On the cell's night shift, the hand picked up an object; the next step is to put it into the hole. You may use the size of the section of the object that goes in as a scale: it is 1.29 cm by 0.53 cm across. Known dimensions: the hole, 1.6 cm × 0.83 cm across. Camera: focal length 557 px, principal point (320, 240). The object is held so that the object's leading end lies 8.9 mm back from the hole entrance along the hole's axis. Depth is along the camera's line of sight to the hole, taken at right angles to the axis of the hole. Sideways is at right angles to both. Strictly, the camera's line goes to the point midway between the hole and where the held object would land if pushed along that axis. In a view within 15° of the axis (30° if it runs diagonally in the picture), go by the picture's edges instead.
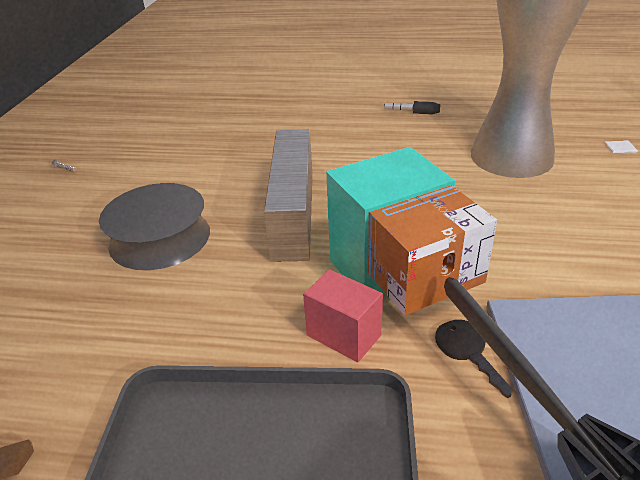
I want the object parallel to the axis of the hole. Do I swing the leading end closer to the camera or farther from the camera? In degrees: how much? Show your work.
If it were straight, the object would be seen about 56° from end-on
It's seen about 63° from end-on
Its rear end leans 63 - 56 = 7° farther from the camera, so its leading end points closer to the camera
Final answer: 7 degrees farther

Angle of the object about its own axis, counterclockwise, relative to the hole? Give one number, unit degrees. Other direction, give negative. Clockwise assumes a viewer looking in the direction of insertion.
0

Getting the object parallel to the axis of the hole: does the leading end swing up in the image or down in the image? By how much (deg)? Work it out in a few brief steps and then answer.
Leading end at (447, 282)
50 mm back along its center line: (509, 354)
If it were straight, that would be at (511, 345)
The difference has a component of 8.7 px down in the image
At about 2.13 px/mm, that's 8.7 / 2.13 = 4.1 mm
Its rear end leans asin(4.1 / 50) = 5° that way, so its leading end points up in the image
Final answer: 5 degrees down

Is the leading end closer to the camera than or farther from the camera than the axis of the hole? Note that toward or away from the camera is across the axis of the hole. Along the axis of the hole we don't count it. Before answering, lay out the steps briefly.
Leading end at (447, 282), hole at (448, 264)
Gap along the axis ≈ 8.9 mm
Pushed straight in, it lands at (437, 272)
Its miss has a component of 2.5 px closer to the camera
Scale that way ≈ 1.09 px/mm
Offset = 2.5 / 1.09 = 2.3 mm
Final answer: closer

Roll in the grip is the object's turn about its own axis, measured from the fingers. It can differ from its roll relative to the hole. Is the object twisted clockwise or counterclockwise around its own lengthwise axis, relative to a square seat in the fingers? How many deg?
16 degrees clockwise

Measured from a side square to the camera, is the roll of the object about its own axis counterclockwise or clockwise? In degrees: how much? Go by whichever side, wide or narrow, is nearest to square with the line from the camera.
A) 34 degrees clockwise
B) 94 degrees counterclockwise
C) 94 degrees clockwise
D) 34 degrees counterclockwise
A
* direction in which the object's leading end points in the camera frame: [-0.45, -0.64, 0.62]
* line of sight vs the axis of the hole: 55 degrees
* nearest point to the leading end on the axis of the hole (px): (458, 273)
